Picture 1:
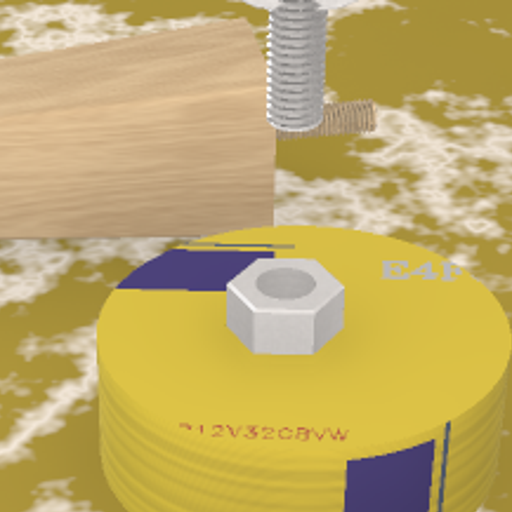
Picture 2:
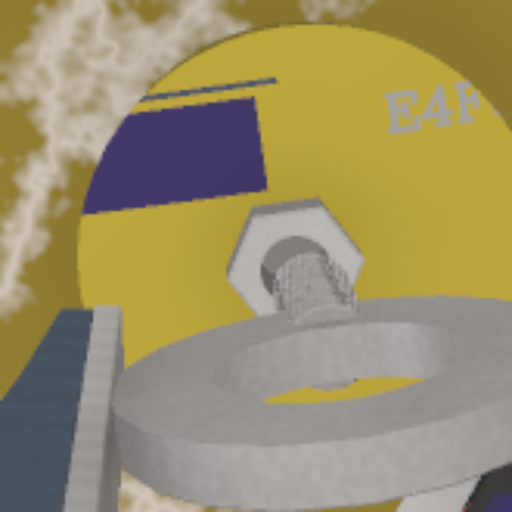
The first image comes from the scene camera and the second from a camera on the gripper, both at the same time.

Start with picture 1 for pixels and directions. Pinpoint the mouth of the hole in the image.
(285, 283)
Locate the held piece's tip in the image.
(294, 119)
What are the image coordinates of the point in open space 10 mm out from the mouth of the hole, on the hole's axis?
(287, 222)
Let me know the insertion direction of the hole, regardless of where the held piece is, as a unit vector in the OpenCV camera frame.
[0.03, 0.77, 0.64]
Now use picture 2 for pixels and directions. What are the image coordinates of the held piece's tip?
(311, 289)
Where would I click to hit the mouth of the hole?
(296, 270)
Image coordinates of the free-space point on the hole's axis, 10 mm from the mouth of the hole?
(301, 289)
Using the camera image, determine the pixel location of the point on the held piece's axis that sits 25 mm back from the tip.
(332, 357)
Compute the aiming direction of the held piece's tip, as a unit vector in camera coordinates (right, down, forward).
[-0.03, 0.02, 1.00]
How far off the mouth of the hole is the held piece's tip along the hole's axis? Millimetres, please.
24 mm
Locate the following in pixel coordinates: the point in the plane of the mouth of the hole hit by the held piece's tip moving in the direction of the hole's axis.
(296, 244)
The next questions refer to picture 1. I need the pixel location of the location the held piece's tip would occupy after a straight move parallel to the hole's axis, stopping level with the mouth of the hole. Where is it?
(289, 271)
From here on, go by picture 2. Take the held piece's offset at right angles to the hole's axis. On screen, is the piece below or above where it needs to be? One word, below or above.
above
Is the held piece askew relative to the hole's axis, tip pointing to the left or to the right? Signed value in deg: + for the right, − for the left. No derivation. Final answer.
0
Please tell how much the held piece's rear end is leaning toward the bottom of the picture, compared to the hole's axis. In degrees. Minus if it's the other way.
0
